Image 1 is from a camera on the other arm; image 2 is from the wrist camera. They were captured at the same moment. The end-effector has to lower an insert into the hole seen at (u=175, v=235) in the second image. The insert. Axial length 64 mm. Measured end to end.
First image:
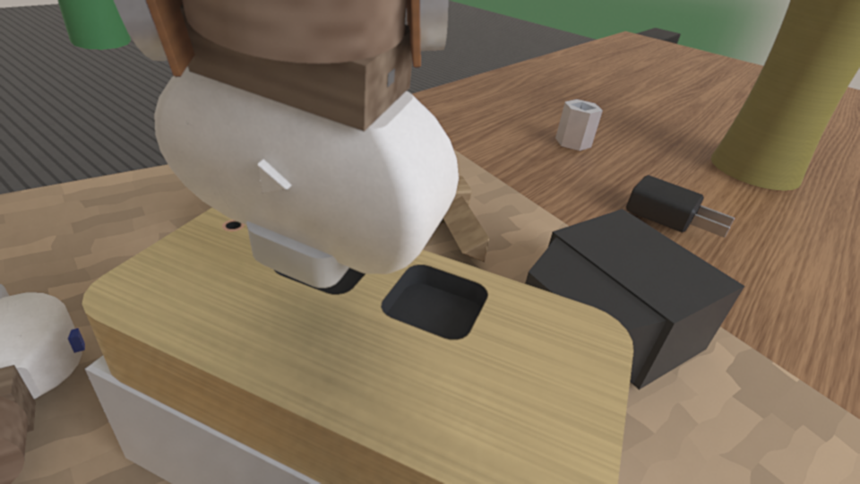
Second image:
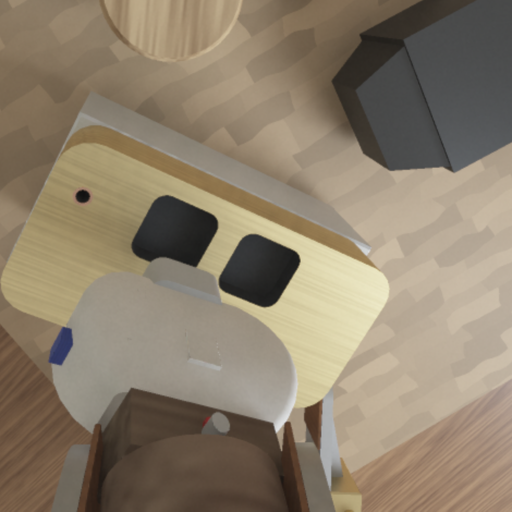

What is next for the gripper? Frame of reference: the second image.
Tilt the insert's back end 9 degrees nearer to the camera, pivoting on its tip. Move the insert 3 mm to the right and 10 mm nearer to the camera. Then slide it straight in.

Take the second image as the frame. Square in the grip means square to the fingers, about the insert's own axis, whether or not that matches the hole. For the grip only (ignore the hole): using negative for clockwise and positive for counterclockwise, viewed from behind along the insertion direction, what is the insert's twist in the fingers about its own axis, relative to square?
-28°

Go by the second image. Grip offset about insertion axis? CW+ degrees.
+28°

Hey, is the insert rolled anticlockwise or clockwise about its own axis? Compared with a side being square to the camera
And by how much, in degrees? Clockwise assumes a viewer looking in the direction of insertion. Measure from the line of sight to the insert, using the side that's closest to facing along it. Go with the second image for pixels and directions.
32 degrees clockwise
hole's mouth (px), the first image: (328, 259)
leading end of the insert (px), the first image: (313, 246)
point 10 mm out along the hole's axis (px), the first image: (327, 228)
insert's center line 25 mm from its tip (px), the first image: (307, 154)
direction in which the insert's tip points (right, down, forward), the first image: [-0.11, 0.71, 0.70]
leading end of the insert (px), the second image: (171, 291)
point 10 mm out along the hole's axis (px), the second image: (178, 252)
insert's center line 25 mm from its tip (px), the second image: (179, 367)
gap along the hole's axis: 12 mm
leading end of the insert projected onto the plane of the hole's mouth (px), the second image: (168, 267)
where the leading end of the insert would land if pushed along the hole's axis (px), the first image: (315, 287)

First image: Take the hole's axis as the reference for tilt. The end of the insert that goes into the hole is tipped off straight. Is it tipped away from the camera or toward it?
away

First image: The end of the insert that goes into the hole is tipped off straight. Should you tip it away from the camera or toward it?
toward
